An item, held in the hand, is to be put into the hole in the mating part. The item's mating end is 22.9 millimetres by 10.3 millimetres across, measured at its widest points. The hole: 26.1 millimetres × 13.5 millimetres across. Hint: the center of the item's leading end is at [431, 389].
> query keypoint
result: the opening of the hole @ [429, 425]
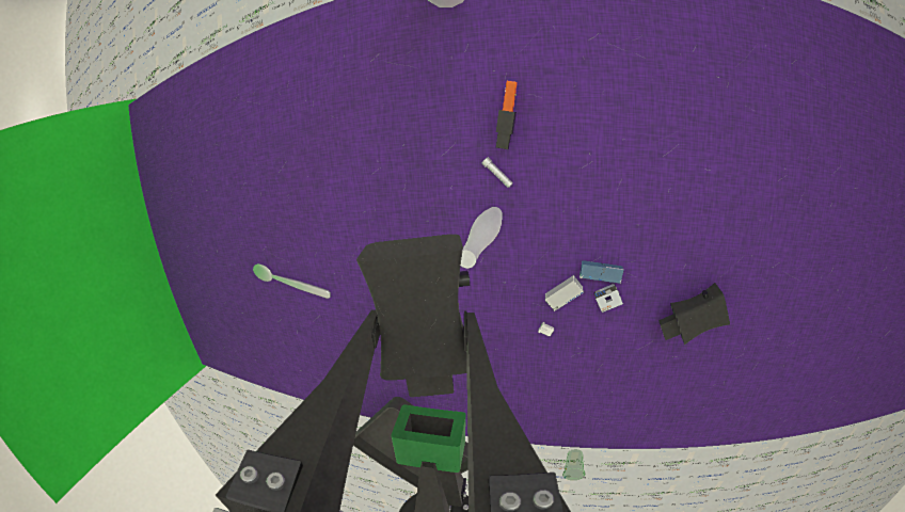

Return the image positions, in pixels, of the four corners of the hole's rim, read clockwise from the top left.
[409, 413], [453, 419], [450, 436], [404, 430]
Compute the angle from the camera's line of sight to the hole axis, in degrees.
40
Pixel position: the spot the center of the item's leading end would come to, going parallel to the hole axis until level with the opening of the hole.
[433, 424]
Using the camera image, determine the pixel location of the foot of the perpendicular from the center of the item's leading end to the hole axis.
[426, 390]
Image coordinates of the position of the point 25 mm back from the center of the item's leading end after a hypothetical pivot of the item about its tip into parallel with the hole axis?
[429, 353]
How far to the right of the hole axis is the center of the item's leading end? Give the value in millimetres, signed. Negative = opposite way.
2.6
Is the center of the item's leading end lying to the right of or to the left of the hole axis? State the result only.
right
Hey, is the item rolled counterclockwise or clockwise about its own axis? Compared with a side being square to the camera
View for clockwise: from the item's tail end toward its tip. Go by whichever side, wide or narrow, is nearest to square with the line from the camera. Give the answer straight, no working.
clockwise
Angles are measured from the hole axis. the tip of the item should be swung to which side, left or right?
left
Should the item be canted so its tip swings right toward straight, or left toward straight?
Left
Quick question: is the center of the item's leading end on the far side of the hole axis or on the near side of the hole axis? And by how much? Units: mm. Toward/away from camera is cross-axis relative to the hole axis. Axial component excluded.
0.4 mm to the far side
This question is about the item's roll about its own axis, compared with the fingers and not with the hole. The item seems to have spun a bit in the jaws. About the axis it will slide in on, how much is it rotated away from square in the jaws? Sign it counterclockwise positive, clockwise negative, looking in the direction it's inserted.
3°
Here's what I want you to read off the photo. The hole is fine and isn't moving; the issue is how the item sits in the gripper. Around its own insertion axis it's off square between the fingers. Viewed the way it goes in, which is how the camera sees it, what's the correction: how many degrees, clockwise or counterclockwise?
3 degrees clockwise
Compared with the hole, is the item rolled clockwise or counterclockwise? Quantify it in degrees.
12° counterclockwise
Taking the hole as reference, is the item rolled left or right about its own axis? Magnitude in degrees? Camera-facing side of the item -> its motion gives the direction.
12° right
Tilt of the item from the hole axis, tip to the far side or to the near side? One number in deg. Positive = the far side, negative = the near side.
-8
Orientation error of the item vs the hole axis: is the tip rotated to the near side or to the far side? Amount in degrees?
8° to the near side
